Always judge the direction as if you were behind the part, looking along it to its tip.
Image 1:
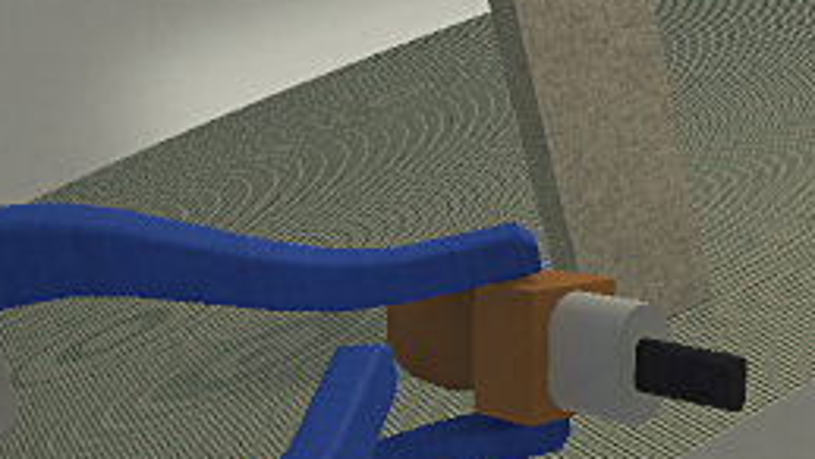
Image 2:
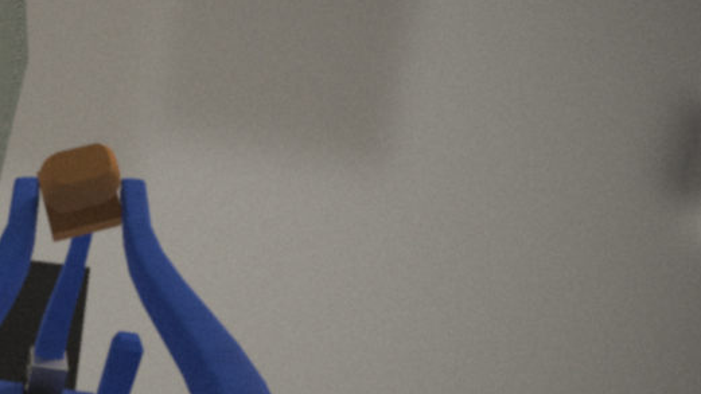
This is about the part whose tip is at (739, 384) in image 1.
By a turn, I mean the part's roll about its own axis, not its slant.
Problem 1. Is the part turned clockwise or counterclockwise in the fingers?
Counterclockwise
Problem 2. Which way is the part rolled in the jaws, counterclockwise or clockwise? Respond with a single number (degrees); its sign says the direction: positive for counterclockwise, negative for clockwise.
15
